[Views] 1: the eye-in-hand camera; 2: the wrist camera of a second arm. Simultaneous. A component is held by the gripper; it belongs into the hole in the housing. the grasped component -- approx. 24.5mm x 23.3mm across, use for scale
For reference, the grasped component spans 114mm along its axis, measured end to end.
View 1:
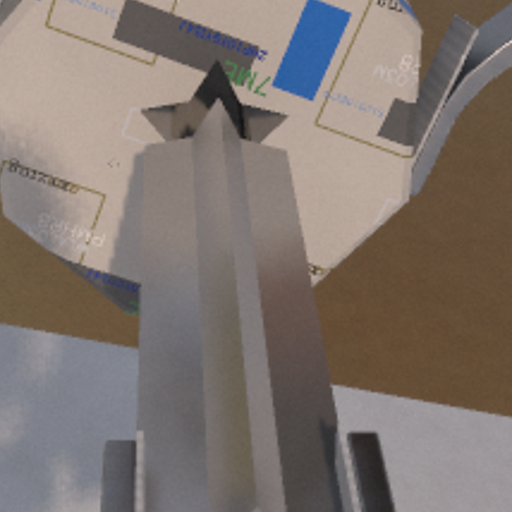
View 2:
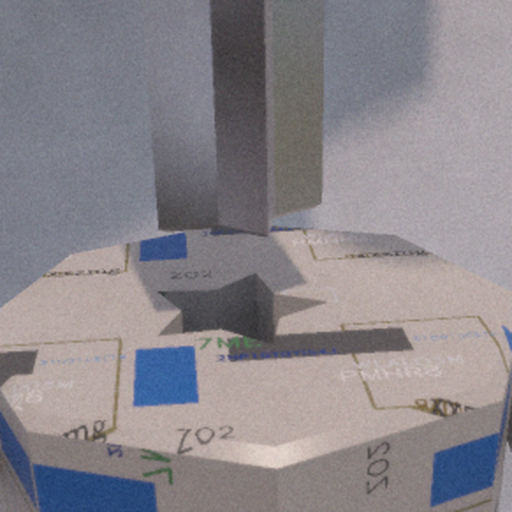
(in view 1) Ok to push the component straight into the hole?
Yes. It's lined up and straight, so push it straight in.
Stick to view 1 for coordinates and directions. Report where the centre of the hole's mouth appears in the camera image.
(212, 136)
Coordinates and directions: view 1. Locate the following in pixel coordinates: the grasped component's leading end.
(214, 168)
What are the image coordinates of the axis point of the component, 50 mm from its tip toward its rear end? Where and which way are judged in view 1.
(225, 308)
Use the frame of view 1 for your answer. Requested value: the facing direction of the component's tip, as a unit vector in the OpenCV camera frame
[-0.01, -0.60, 0.80]
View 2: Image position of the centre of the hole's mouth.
(234, 307)
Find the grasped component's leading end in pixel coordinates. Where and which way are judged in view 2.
(232, 212)
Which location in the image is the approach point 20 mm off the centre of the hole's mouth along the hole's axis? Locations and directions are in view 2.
(229, 174)
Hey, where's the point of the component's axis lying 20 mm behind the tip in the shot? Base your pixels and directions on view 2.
(226, 64)
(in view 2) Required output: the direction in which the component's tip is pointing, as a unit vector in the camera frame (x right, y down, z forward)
[0.04, 0.87, 0.50]
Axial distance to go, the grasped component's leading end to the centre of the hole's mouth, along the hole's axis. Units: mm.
14.5 mm
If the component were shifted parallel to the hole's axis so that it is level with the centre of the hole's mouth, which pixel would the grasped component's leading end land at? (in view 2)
(235, 307)
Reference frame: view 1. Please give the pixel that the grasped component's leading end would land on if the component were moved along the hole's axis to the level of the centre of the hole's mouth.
(211, 135)
